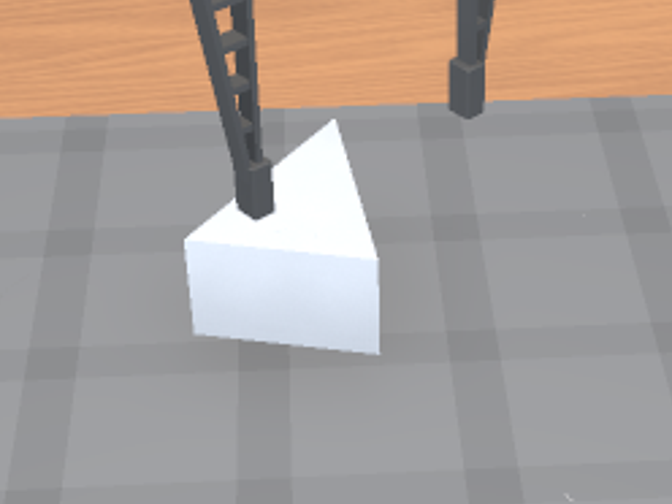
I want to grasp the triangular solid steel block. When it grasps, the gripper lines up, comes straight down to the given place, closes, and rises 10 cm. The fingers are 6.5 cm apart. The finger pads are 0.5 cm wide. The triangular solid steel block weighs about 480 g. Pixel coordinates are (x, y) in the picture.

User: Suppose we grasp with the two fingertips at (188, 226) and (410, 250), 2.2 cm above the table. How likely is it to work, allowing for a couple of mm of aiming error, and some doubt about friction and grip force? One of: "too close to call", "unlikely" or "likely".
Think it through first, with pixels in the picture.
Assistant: Way in: clear.
The fingers overlap it by 1.1 cm from their tips.
Width at the pads: 3.9 cm
Once gripped, the pads press on it about 20° from head-on.
Weight: about 480 g
Center of mass: (302, 250), 0.2 cm horizontally from the middle of where it's gripped
The pads can hold that.
Answer: likely
